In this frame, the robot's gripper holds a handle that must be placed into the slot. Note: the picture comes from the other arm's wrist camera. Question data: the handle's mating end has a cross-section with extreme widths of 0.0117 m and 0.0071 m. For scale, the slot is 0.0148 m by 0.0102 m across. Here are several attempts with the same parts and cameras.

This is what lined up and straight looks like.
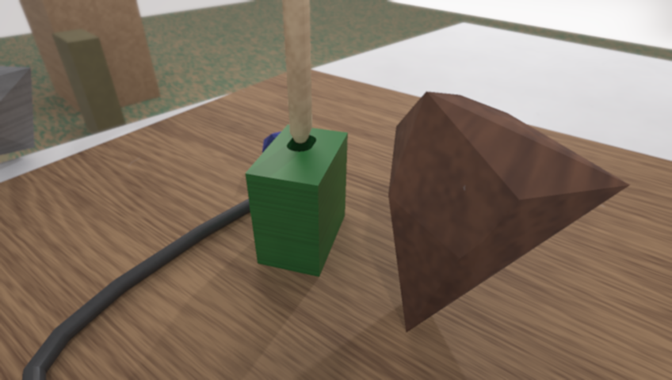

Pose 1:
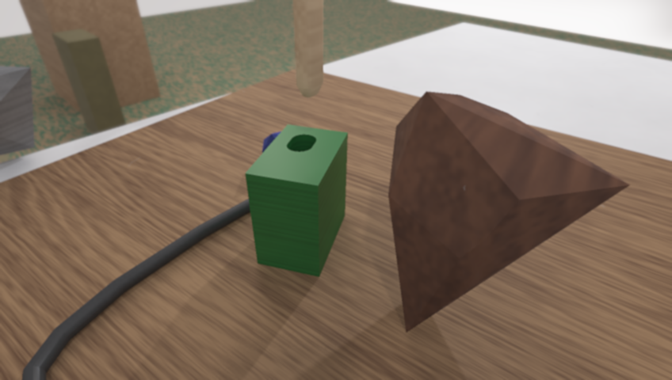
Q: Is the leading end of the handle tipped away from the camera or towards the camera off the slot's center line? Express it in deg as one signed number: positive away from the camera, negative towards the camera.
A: 0.0
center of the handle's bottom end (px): (310, 93)
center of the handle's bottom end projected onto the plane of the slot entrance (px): (311, 143)
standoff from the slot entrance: 20.6 mm

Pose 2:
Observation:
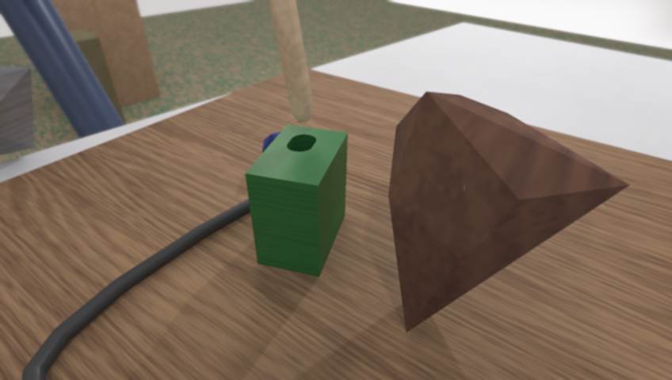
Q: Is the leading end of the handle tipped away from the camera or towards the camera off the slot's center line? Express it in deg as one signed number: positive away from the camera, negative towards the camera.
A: -3.8
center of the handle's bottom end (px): (304, 119)
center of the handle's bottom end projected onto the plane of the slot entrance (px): (305, 137)
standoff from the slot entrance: 8.0 mm

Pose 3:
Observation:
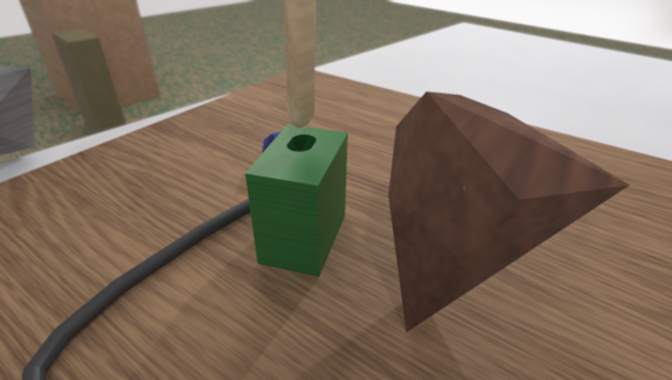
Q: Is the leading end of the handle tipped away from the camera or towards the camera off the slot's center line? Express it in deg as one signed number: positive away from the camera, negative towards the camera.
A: 4.7
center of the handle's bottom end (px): (301, 123)
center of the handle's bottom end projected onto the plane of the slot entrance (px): (302, 142)
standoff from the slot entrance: 8.3 mm

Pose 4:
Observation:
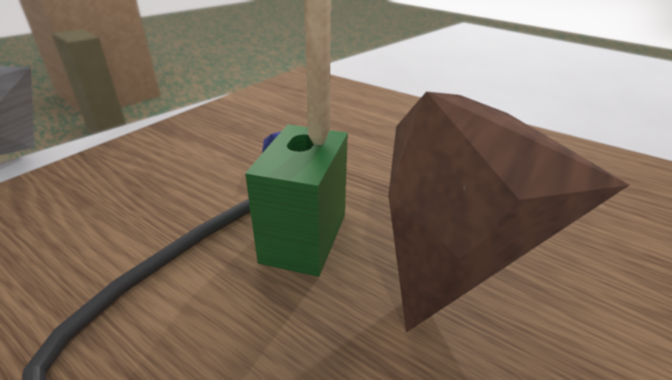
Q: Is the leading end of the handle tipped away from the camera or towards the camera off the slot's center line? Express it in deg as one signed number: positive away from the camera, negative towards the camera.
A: 0.0
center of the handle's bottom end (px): (319, 140)
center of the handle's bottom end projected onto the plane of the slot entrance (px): (319, 144)
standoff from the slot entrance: 1.8 mm

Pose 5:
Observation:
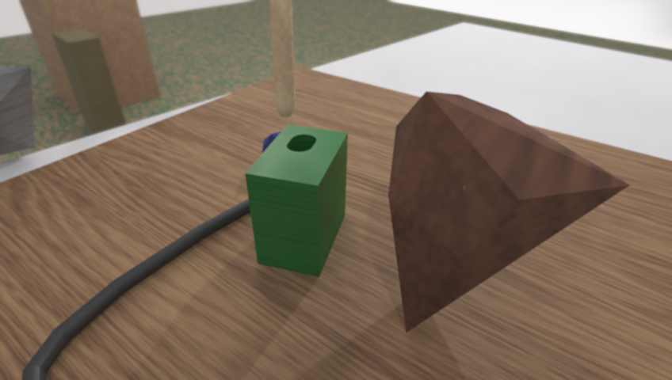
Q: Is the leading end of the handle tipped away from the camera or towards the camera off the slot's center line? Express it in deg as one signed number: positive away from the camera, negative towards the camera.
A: -2.0
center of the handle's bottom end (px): (285, 113)
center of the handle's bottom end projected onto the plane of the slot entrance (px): (287, 141)
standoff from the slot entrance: 11.8 mm

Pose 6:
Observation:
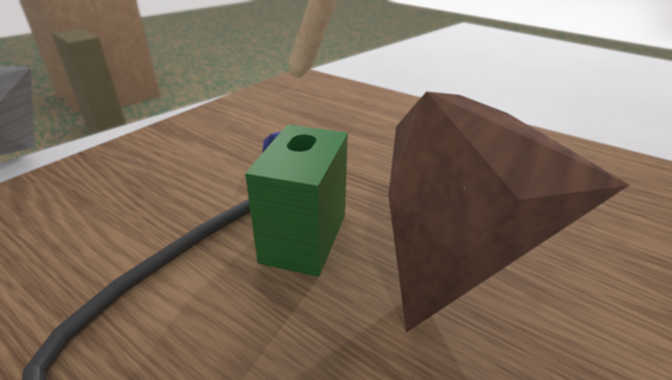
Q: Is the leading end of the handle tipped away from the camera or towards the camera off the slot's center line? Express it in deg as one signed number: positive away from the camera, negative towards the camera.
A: 8.0
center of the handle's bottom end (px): (297, 73)
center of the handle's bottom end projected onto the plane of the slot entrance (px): (300, 142)
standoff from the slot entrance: 27.7 mm

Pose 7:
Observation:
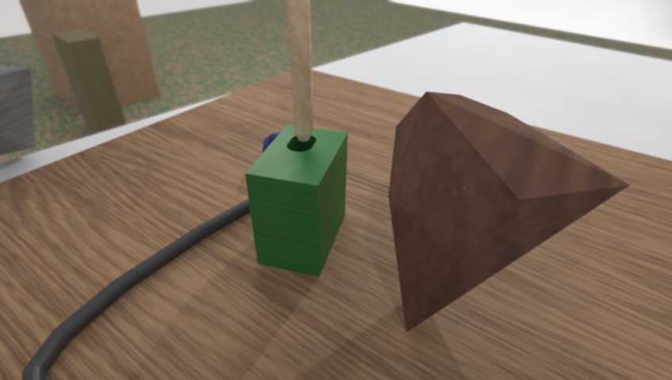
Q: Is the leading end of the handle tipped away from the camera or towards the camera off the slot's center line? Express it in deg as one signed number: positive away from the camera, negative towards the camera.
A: 1.2
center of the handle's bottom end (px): (304, 137)
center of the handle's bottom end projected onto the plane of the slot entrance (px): (304, 142)
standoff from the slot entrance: 2.5 mm
